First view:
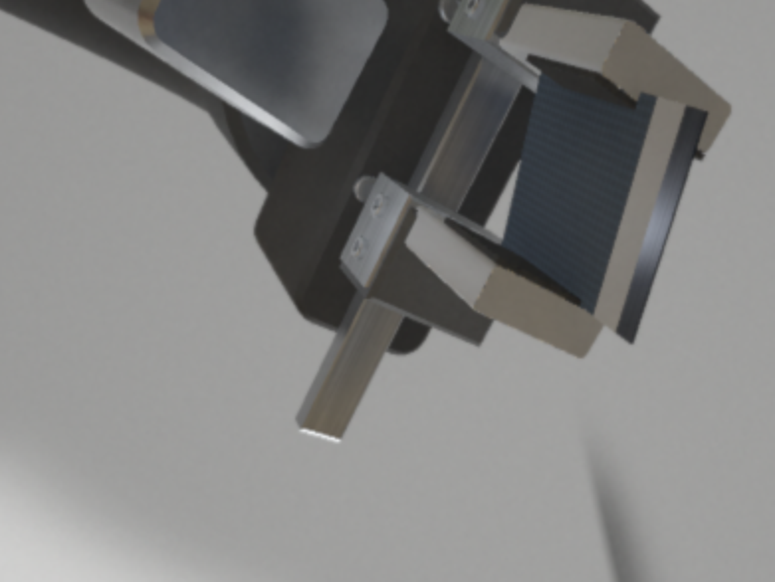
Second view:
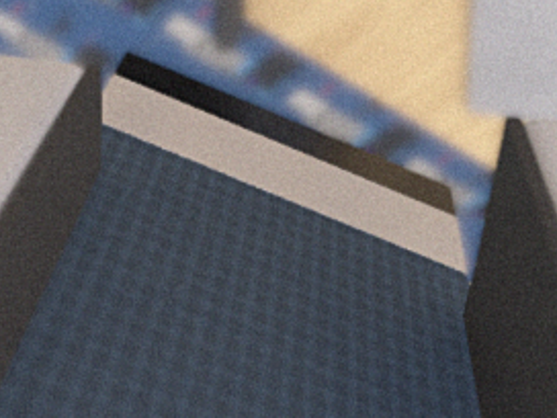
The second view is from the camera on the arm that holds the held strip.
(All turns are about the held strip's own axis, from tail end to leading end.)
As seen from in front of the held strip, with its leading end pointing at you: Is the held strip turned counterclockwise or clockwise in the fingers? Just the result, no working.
Counterclockwise
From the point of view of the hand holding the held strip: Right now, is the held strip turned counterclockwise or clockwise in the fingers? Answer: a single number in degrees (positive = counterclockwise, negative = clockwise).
-18
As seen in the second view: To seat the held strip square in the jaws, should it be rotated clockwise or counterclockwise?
Counterclockwise
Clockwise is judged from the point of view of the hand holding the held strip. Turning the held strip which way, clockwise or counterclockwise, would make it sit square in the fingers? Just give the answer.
Counterclockwise
